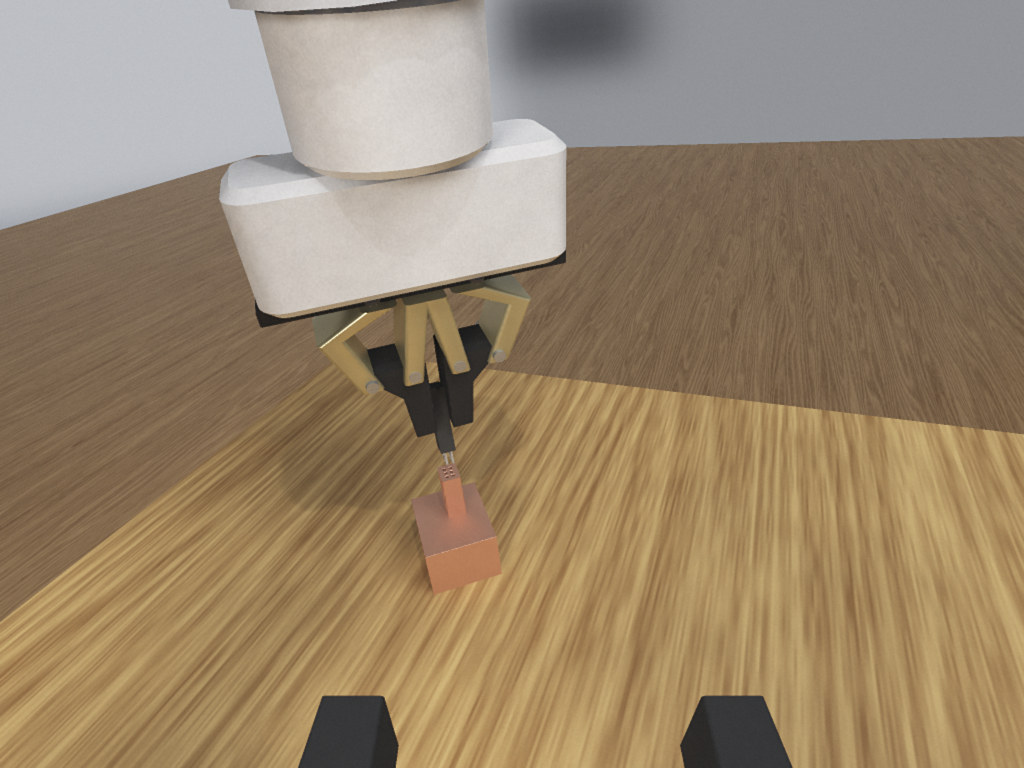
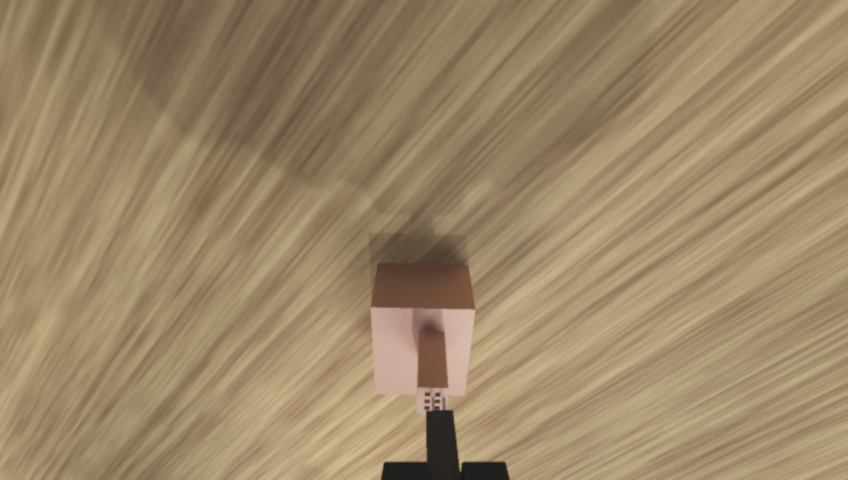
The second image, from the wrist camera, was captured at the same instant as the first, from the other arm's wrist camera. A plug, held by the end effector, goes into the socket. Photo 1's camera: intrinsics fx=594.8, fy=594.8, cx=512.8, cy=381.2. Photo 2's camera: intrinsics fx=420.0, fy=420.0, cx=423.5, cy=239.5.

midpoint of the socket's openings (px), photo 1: (448, 472)
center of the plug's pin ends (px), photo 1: (449, 461)
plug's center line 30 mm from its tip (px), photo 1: (435, 393)
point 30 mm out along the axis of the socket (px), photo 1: (437, 411)
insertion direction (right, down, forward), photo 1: [0.09, 0.86, 0.51]
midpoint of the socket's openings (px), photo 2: (432, 401)
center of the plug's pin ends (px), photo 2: (438, 407)
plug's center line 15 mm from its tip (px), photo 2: (441, 457)
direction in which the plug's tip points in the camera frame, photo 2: [-0.02, -0.33, 0.94]
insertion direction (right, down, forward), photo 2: [0.00, -0.52, 0.85]
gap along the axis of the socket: 3.6 mm
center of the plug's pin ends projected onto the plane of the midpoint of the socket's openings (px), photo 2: (437, 394)
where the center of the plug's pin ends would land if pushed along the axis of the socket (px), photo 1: (450, 467)
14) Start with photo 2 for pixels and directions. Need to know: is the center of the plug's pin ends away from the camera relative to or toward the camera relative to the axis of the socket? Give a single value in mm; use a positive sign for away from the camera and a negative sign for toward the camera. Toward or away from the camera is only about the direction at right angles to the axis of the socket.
-2.5
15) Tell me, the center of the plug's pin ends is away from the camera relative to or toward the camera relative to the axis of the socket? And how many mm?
toward, 2.5 mm
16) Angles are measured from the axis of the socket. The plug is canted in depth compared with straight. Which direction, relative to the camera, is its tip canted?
Away from the camera
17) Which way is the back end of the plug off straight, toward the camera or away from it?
Toward the camera, by 12°.
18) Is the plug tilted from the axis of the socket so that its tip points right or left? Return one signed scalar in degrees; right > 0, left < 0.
-1
